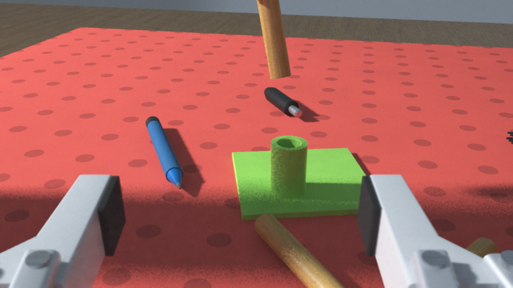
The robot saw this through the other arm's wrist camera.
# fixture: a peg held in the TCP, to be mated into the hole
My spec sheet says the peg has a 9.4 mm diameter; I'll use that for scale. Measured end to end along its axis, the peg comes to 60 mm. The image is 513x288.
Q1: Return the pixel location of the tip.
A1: (280, 77)

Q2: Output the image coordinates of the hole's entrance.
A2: (289, 142)

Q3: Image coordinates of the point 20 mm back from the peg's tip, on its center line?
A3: (273, 31)

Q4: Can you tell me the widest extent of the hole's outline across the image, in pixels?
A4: 23

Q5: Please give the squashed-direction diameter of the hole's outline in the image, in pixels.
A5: 9

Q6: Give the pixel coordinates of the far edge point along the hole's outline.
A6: (289, 138)

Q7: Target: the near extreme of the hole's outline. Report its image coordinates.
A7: (289, 147)

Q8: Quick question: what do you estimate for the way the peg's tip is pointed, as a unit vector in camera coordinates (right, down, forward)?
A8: [0.18, 0.96, 0.22]

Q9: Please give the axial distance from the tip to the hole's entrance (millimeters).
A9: 28

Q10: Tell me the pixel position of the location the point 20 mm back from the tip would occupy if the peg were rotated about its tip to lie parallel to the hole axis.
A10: (282, 31)

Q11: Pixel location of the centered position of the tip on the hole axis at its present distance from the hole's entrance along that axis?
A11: (291, 82)

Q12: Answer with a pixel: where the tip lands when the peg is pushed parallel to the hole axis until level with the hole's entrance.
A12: (279, 136)

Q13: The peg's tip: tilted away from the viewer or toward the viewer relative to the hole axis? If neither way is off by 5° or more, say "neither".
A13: toward

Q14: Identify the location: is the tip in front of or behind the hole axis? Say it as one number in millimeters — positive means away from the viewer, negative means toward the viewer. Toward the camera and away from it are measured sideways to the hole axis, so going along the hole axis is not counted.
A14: 8

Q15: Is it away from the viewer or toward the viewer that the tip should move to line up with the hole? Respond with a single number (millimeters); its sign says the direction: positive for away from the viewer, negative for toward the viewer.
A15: -8

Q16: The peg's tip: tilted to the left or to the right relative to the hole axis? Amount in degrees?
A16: 11° right

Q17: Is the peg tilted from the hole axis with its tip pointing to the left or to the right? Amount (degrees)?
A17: 11° right

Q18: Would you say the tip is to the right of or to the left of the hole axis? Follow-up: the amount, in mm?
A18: 5 mm left

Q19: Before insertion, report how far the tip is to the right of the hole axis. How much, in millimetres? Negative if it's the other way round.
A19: -5
